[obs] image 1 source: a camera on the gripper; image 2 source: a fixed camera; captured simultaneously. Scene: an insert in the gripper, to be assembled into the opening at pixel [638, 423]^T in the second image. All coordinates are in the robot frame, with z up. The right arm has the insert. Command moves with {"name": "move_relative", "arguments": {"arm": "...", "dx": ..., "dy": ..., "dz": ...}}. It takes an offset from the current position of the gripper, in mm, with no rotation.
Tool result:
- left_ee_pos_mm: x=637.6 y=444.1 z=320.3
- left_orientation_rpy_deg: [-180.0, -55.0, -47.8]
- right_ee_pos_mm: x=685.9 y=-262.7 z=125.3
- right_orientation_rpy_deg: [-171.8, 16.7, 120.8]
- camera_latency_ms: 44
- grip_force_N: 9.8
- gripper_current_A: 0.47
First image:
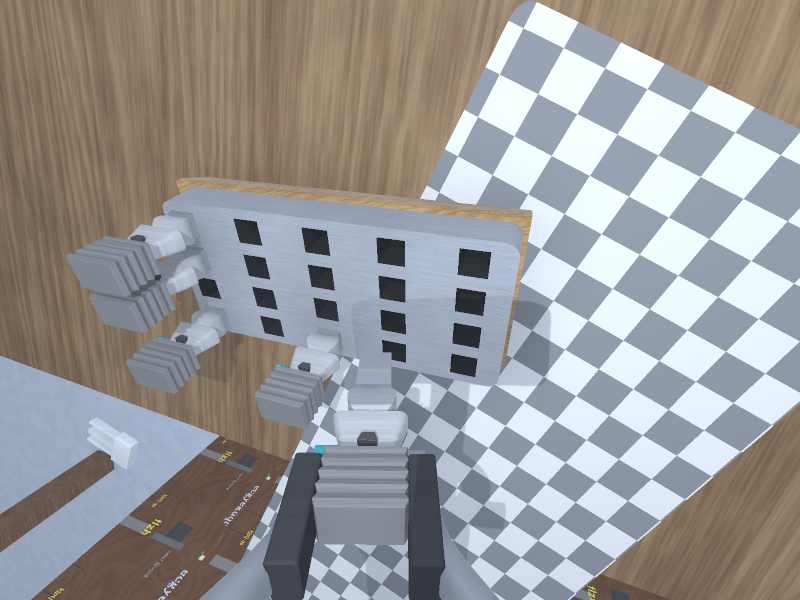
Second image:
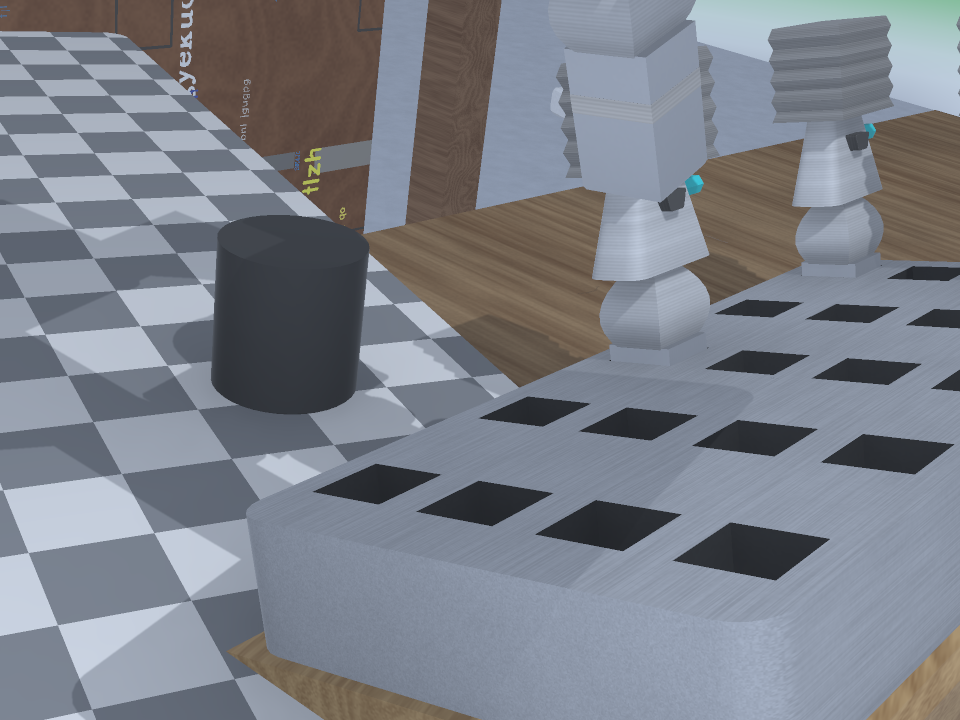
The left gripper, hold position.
{"name": "move_relative", "arguments": {"arm": "left", "dx": 0.0, "dy": 0.0, "dz": 0.0}}
